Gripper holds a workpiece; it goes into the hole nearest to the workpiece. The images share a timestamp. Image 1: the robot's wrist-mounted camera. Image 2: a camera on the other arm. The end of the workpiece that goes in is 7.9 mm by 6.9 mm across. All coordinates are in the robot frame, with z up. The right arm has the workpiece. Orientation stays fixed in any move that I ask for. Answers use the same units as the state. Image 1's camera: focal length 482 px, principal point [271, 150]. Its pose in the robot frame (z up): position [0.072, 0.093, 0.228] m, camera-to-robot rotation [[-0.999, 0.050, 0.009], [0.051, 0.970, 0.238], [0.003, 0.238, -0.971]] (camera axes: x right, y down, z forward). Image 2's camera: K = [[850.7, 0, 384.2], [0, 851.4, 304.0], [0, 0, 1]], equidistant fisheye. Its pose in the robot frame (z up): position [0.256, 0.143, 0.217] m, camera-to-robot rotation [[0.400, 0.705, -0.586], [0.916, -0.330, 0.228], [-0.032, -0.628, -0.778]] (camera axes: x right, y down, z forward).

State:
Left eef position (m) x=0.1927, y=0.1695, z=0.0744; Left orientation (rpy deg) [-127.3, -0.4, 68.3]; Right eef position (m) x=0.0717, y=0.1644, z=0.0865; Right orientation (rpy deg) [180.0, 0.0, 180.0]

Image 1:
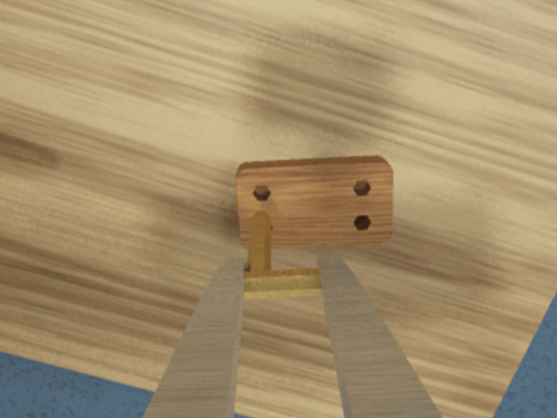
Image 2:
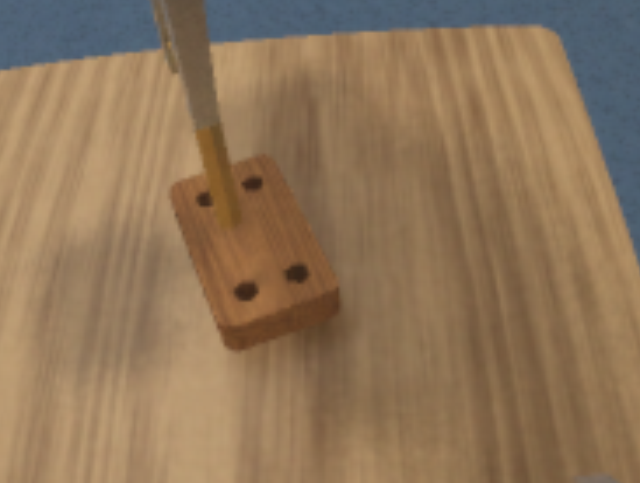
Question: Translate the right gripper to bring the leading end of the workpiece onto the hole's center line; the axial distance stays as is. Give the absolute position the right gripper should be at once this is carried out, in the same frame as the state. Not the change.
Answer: x=0.0719, y=0.1643, z=0.0865
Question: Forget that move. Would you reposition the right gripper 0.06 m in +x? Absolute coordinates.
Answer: x=0.1317, y=0.1644, z=0.0865
